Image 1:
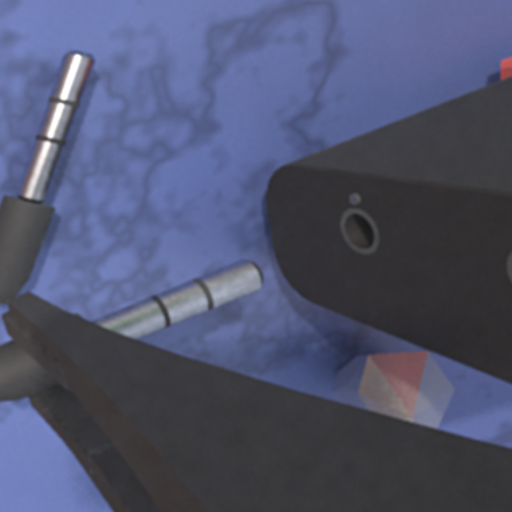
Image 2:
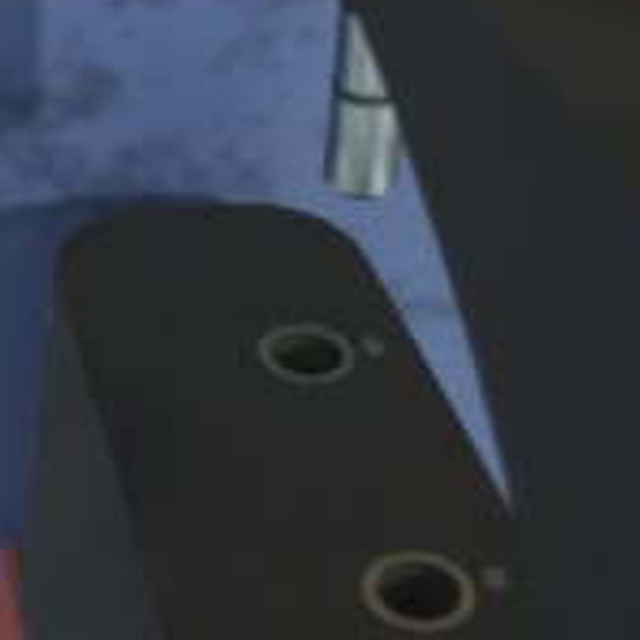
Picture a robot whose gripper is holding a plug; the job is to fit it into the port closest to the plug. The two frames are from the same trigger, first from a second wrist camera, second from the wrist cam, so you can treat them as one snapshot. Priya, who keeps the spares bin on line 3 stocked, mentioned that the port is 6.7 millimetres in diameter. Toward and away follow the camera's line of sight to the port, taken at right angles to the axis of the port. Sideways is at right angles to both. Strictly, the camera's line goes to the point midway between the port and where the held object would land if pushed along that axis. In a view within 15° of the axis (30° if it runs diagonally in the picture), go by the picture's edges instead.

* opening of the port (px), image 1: [359, 231]
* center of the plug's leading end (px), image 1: [255, 272]
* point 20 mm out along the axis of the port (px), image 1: [241, 274]
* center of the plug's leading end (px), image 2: [359, 185]
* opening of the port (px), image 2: [306, 353]
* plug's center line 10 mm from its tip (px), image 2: [371, 77]
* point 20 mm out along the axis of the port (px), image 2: [341, 159]
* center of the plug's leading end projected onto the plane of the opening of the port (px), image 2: [323, 372]
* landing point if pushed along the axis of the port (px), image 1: [371, 230]
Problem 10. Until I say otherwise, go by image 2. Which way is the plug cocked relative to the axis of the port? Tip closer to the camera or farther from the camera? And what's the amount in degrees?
farther, 1 degree
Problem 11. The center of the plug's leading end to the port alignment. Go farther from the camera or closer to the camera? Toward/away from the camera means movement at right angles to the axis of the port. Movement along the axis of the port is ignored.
farther
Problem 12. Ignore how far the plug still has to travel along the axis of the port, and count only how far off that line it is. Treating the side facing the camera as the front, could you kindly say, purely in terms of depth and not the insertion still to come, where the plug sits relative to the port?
In front of it
